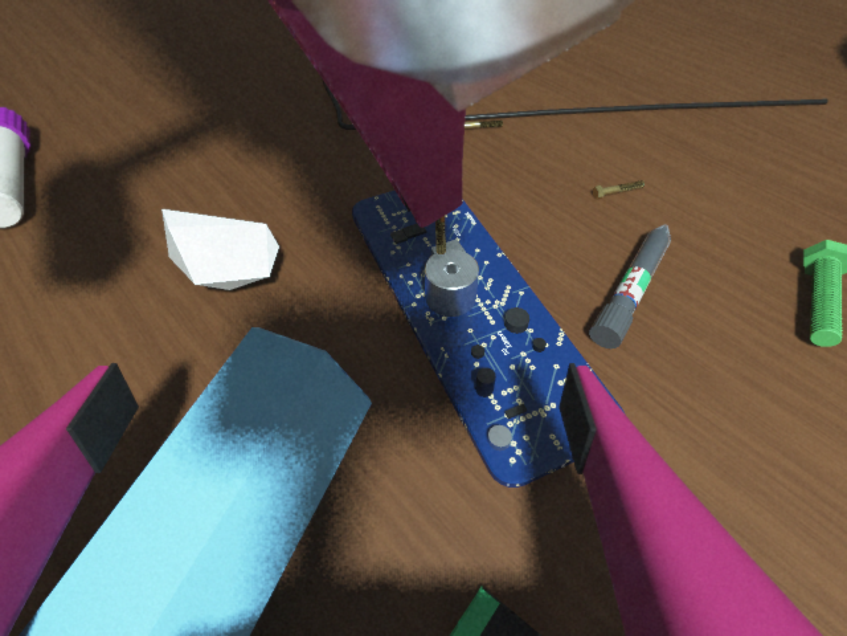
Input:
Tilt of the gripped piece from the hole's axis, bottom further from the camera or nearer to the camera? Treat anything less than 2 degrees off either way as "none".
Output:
nearer
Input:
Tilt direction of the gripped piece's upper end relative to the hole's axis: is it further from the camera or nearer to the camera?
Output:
further
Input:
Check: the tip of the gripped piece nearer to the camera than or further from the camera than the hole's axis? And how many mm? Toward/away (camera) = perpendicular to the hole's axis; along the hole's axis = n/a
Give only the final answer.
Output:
nearer, 2 mm
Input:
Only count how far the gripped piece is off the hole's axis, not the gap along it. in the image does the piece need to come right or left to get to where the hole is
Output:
right
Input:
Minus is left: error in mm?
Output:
-3 mm
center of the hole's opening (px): [451, 268]
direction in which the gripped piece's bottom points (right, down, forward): [0.05, 0.76, 0.65]
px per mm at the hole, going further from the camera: 2.3
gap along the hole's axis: 9 mm
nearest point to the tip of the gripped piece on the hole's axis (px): [452, 248]
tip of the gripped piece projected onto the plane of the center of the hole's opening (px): [440, 271]
